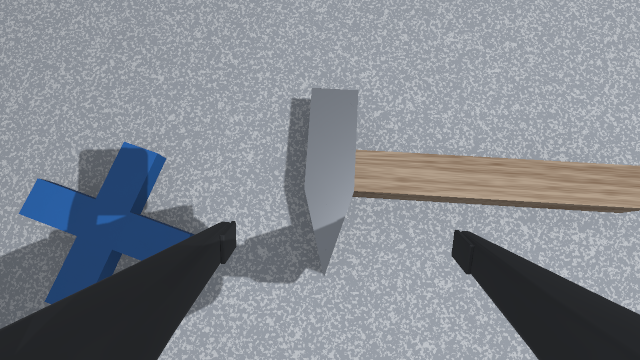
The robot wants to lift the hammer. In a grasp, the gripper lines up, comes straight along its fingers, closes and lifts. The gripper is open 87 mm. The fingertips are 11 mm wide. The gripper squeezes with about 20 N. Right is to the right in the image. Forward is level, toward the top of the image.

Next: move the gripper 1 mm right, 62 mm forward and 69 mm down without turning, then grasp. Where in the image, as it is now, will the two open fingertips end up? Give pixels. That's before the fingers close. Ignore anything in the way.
[270, 142] and [405, 146]

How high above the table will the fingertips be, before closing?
28 mm

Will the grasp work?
Yes

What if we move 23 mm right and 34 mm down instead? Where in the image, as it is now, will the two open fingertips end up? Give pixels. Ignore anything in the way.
[300, 237] and [474, 244]

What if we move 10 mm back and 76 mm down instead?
[267, 256] and [407, 262]

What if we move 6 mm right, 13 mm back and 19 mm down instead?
[257, 264] and [451, 272]

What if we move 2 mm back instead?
[236, 239] and [452, 248]

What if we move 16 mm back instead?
[234, 274] and [455, 284]

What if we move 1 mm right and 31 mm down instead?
[253, 237] and [430, 244]

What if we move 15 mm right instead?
[274, 234] and [491, 242]
